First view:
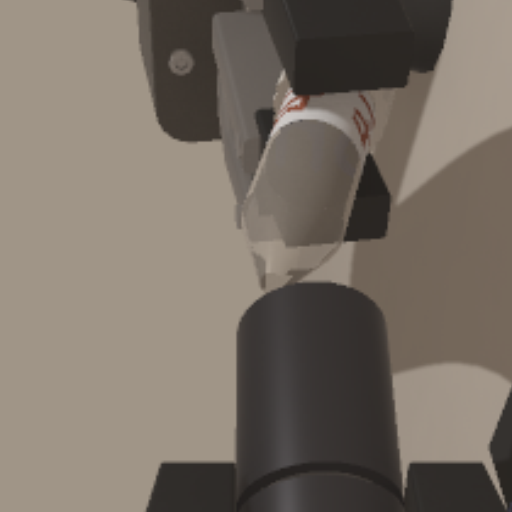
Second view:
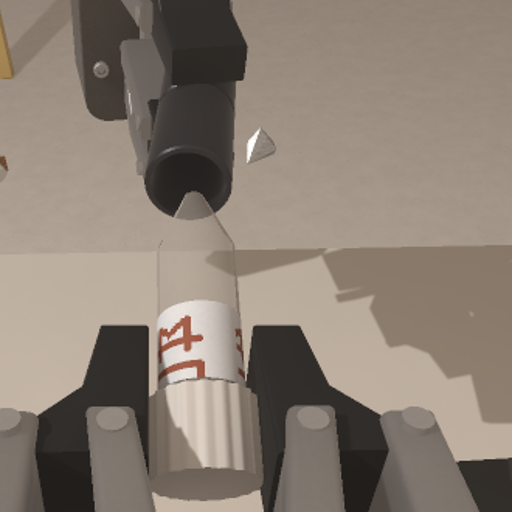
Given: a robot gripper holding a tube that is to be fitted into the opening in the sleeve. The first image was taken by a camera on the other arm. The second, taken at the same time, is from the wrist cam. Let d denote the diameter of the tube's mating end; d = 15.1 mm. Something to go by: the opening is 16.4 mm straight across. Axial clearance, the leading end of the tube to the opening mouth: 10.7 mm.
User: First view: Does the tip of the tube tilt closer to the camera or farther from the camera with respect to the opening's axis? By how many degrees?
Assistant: Closer, 7°
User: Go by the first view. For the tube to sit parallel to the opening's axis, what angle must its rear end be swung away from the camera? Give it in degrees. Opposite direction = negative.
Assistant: -7
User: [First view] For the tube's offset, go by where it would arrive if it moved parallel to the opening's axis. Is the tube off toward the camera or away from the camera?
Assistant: away from the camera
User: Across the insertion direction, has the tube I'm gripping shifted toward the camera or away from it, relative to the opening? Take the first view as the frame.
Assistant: It has shifted away from the camera.
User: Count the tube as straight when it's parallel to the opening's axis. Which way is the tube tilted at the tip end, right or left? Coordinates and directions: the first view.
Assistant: Left
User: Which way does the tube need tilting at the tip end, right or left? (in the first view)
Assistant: Right
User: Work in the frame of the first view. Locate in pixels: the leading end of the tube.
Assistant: x=272, y=284
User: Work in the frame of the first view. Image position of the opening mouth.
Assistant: x=311, y=334
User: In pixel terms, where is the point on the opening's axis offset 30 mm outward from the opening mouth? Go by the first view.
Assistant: x=304, y=180
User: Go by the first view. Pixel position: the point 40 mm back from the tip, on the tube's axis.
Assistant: x=324, y=129
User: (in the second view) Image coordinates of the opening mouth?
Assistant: x=188, y=185
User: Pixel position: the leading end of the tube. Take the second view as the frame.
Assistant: x=193, y=197
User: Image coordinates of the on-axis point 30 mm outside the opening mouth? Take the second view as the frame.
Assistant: x=177, y=279
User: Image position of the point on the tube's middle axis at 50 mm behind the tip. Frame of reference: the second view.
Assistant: x=203, y=429
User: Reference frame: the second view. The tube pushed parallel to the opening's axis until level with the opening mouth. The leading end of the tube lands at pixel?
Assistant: x=196, y=167
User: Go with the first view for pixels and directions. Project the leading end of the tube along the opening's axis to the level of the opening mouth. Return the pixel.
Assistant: x=274, y=343
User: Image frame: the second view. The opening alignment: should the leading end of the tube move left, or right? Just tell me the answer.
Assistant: Left
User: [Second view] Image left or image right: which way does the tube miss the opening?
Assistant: Image right
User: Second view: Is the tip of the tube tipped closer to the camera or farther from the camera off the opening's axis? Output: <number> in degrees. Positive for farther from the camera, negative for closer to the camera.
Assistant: -13
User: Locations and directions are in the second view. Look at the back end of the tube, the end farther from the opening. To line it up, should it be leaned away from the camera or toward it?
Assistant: Toward it
